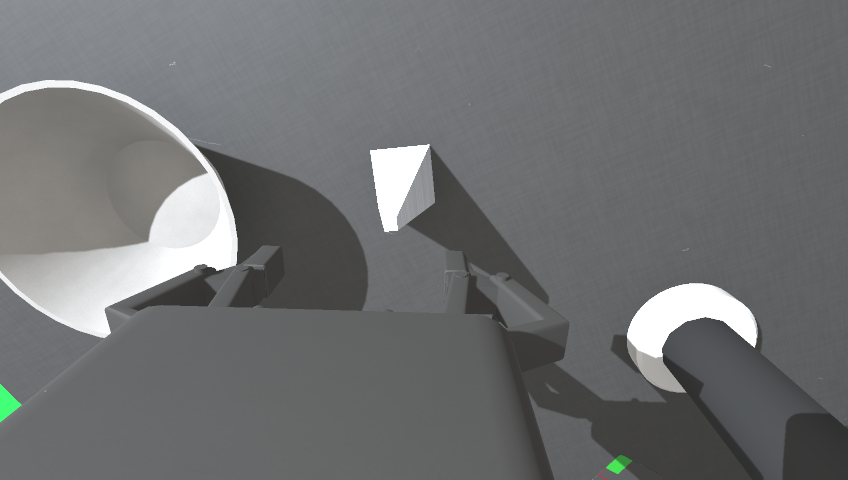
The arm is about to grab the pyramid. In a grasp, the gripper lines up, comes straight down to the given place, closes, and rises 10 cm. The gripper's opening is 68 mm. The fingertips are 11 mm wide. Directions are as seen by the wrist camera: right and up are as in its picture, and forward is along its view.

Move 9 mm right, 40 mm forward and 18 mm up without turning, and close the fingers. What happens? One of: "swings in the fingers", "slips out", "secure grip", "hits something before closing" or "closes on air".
secure grip
